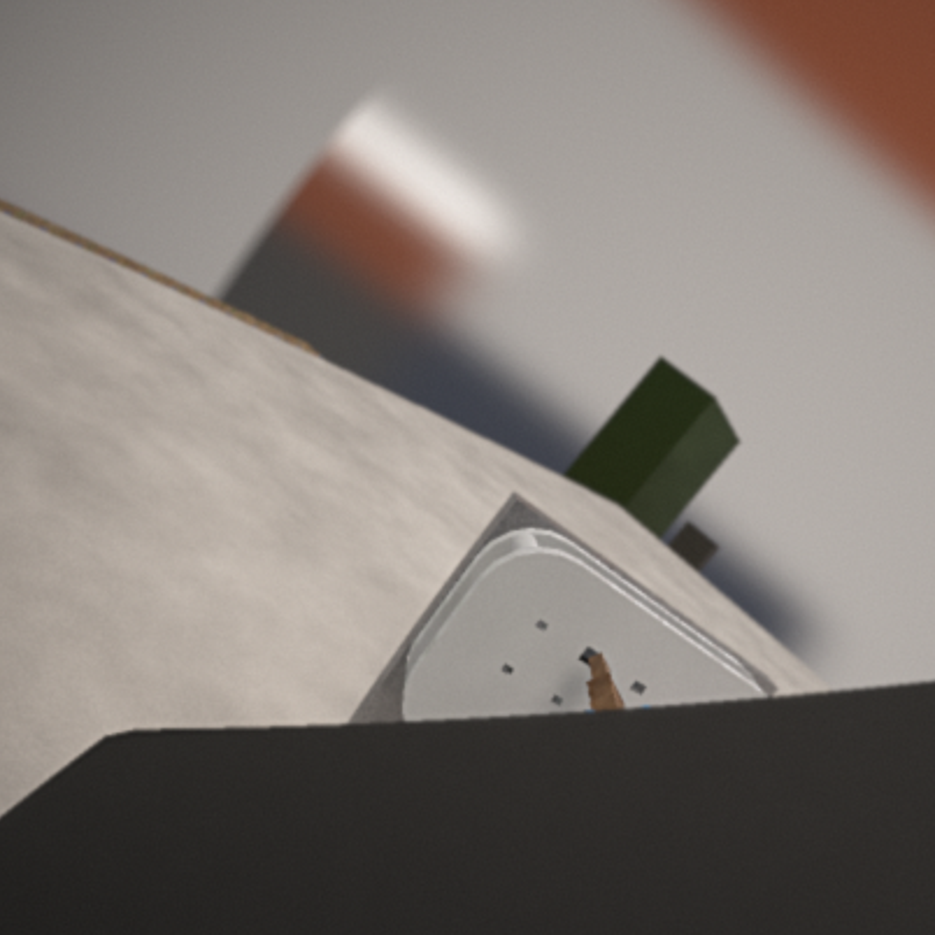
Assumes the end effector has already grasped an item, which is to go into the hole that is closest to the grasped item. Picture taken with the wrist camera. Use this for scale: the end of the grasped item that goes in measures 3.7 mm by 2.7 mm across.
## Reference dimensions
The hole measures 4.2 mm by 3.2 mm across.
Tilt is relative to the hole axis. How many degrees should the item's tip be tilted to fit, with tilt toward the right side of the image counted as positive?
-5°
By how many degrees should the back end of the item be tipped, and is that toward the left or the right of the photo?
5°, toward the right.
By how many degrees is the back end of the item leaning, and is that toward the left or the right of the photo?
5°, toward the left.
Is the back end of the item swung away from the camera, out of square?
No
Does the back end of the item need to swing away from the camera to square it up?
Yes
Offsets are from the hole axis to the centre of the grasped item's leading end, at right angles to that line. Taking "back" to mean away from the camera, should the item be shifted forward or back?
back
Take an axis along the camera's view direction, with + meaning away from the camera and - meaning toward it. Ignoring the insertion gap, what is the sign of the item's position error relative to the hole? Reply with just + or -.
-
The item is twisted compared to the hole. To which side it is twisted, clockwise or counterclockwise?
Clockwise
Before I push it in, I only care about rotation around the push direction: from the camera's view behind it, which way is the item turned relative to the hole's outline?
Clockwise
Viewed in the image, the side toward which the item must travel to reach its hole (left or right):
Left
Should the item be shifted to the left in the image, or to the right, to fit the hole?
It should be shifted to the left.
